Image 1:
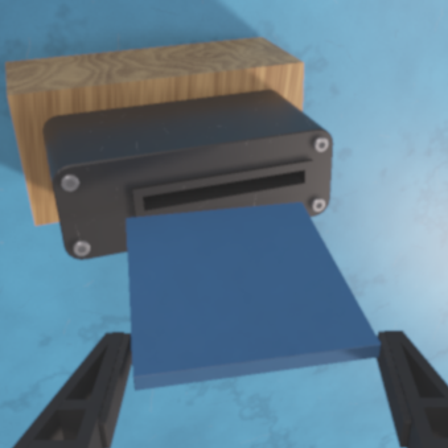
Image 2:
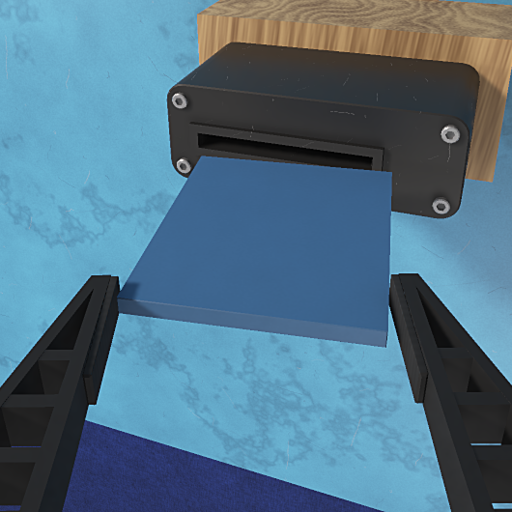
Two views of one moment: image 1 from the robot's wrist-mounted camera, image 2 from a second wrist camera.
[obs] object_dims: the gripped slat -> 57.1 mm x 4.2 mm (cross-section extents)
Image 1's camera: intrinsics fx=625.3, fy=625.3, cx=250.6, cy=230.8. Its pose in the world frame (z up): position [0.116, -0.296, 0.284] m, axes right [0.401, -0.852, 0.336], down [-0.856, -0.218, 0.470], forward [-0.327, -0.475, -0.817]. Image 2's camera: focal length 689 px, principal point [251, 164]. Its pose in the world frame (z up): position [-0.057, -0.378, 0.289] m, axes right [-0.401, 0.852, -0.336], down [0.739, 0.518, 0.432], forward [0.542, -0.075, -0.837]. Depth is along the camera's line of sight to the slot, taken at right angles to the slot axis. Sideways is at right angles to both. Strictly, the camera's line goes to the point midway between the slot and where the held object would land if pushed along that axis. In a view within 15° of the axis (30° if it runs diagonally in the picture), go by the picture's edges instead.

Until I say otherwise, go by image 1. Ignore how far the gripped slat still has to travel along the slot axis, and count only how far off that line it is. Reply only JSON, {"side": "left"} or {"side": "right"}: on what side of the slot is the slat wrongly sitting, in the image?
{"side": "left"}

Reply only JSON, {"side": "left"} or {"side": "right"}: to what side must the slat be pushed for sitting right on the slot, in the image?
{"side": "right"}
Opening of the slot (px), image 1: [227, 189]
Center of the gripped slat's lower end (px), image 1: [216, 215]
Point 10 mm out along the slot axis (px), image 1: [236, 202]
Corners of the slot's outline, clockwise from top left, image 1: [142, 196], [305, 169], [304, 183], [144, 211]
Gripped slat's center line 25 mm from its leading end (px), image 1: [228, 256]
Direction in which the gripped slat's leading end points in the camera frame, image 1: [-0.19, -0.50, 0.84]
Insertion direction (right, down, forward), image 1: [-0.34, -0.47, 0.82]
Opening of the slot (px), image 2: [281, 152]
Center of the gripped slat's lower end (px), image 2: [294, 169]
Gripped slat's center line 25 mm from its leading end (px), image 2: [281, 211]
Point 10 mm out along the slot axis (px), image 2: [271, 165]
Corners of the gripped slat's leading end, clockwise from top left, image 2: [201, 155], [392, 171], [390, 184], [202, 168]
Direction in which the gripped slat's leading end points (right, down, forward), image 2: [0.19, -0.43, 0.88]
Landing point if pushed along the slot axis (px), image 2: [306, 151]
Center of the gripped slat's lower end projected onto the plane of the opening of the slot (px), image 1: [204, 197]

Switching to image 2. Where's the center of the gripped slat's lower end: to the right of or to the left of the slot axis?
Right
